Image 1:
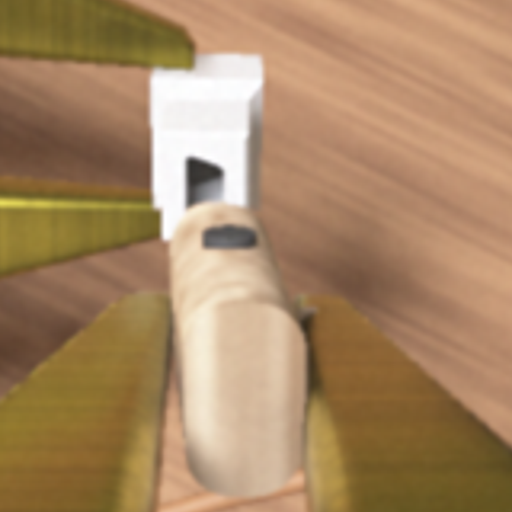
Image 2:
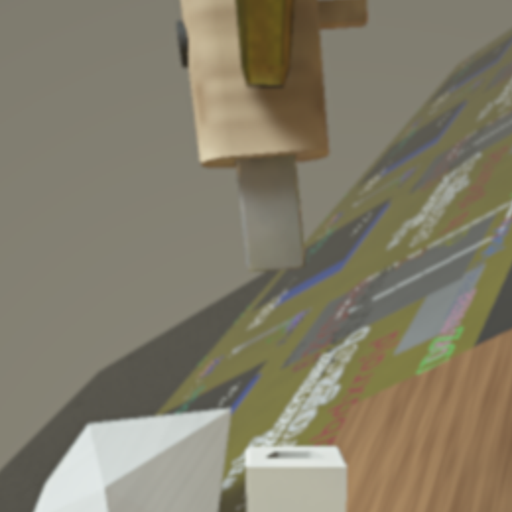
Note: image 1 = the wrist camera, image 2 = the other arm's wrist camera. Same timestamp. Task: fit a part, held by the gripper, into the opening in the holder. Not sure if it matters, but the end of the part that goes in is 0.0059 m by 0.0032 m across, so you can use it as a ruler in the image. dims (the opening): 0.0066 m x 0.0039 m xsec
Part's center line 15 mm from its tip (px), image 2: [259, 103]
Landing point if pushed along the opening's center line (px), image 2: [277, 452]
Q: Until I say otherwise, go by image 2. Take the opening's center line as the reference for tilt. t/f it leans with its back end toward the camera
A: false
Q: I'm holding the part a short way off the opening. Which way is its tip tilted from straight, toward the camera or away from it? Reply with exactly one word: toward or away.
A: toward
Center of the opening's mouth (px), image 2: [294, 454]
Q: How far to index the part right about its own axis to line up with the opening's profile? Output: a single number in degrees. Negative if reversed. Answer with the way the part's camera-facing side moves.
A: 0.0
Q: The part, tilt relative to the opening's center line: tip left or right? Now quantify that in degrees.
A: Right, 5.7°
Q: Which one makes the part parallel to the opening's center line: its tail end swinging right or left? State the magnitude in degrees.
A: Right, 5.7°
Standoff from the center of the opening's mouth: 19 mm
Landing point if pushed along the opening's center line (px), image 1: [214, 170]
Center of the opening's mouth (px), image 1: [205, 188]
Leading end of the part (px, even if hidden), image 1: [211, 246]
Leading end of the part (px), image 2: [276, 270]
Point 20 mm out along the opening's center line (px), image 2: [294, 257]
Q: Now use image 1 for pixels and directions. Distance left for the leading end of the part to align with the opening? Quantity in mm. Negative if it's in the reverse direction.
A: 1
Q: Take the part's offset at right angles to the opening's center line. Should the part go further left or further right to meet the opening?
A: left
